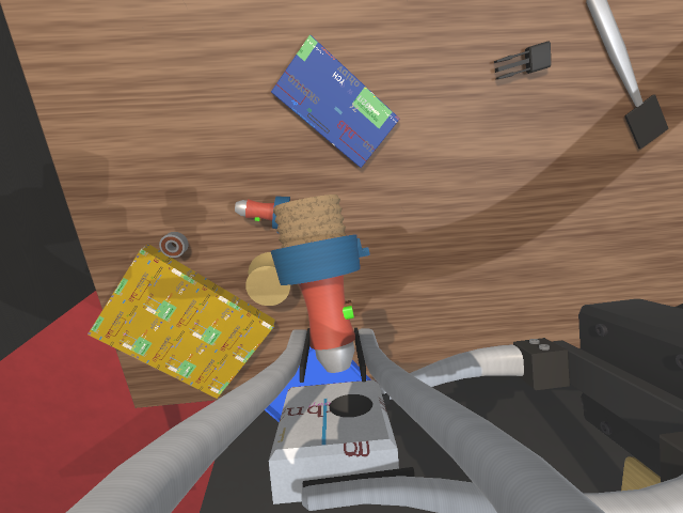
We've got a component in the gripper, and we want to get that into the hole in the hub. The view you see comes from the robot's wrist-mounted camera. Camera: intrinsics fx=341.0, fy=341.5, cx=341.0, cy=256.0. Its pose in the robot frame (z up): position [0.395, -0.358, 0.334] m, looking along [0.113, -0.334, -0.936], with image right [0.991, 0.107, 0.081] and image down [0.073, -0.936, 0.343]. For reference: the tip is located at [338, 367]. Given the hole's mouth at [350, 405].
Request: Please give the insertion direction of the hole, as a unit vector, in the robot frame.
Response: [0.17, -0.95, 0.26]
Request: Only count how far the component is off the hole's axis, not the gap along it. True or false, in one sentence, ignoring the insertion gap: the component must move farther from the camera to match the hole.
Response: False, it must not move farther from the camera.
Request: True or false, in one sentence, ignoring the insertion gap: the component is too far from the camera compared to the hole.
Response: True, it is too far from the camera.
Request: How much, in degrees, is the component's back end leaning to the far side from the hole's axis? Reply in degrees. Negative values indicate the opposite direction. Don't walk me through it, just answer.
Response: 3
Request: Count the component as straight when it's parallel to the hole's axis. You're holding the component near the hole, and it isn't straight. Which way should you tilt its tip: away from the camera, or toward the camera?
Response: away
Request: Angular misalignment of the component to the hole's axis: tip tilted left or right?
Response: Right
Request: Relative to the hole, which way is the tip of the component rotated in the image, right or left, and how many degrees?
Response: Right, 6 degrees
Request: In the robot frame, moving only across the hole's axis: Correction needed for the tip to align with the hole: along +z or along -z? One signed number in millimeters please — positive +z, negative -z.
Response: 3
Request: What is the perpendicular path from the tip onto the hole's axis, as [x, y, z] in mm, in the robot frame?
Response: [3.2, 1.4, 3.1]
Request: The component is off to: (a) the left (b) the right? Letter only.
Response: a
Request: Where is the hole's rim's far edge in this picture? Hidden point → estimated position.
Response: [349, 394]
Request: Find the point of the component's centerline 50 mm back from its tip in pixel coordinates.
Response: [312, 237]
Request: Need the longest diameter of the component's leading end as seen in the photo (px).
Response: 24 px
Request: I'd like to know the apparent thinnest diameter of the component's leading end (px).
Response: 9 px
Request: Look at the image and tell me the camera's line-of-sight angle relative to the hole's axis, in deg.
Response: 61°
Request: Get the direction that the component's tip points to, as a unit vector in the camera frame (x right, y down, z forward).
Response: [0.19, 0.98, 0.04]
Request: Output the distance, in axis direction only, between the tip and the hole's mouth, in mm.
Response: 13 mm
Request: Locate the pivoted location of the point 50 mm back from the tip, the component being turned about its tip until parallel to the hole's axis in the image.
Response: [326, 235]
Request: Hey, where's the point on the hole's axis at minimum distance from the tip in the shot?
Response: [347, 370]
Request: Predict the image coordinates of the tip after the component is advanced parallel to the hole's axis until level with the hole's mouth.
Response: [341, 401]
